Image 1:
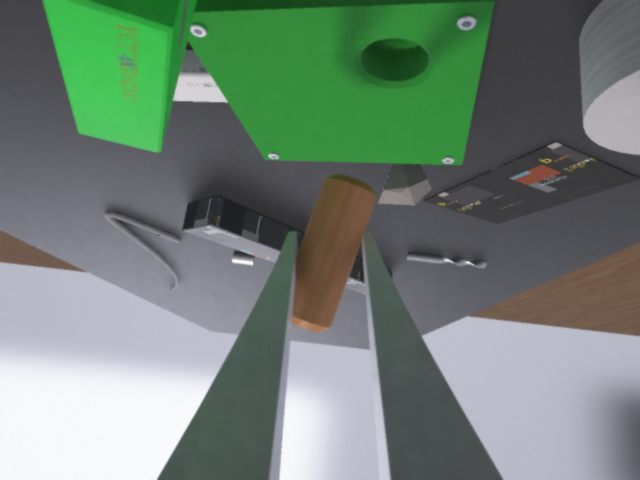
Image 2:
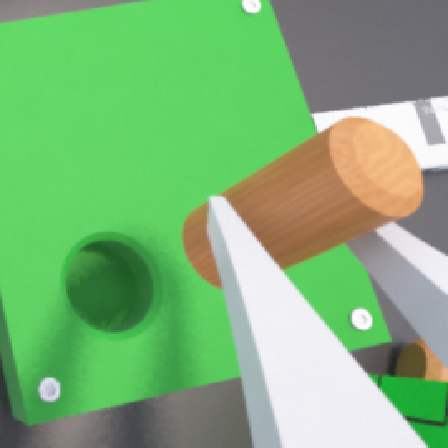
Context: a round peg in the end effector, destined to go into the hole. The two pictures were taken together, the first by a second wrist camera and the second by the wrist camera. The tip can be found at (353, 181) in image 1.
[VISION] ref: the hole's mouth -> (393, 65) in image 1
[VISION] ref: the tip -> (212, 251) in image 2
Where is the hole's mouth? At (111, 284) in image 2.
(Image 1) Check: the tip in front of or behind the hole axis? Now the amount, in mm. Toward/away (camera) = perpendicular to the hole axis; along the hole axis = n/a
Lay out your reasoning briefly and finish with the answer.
Image 1: tip at (353, 181), hole at (393, 65)
Image 2: tip at (212, 251), hole at (111, 284)
Let g be the gap along the axis, d the offset away from image 1's camera, and s the offset to the right in image 1
s ≈ -8.0 mm
In image 1 it looks 29.3 mm out along the axis: 0.8 g + 0.6 d + 0.02 s = 29.3
In image 2 it looks -2.5 mm across the axis (down is positive): -0.99 d - 0.11 s = -2.5
Solving: g = 34.3 mm, d = 3.4 mm
Final answer: Behind, 3.4 mm

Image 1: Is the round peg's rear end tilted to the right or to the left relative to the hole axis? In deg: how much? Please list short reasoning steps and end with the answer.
Tip at (353, 181)
30 mm back along its center line: (314, 289)
If it were straight, that would be at (341, 294)
The difference has a component of 28.7 px to the left
At about 3.96 px/mm, that's 28.7 / 3.96 = 7.2 mm
Its rear end leans asin(7.2 / 30) = 14° that way, so its tip points to the right
Final answer: Left, 14°

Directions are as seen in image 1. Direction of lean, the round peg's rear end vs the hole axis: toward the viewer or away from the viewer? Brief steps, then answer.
If it were straight, the round peg would be seen about 67° from end-on
It's seen about 79° from end-on
Its rear end leans 79 - 67 = 12° away from the viewer, so its tip points toward the viewer
Final answer: Away
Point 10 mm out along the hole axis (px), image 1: (391, 96)
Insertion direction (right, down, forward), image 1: [0.11, -0.95, 0.30]
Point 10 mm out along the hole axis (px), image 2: (126, 282)
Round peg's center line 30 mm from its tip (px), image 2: (336, 185)
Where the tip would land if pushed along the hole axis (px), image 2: (146, 265)
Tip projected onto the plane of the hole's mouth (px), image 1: (364, 71)

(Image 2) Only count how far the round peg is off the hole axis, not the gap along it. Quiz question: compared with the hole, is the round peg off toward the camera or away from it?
Away from it

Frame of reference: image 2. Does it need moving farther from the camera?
No.

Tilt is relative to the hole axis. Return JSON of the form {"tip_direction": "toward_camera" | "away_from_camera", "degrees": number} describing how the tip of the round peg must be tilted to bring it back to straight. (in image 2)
{"tip_direction": "away_from_camera", "degrees": 16}

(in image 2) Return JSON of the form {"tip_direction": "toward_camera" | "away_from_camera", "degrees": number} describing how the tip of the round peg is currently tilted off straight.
{"tip_direction": "toward_camera", "degrees": 16}
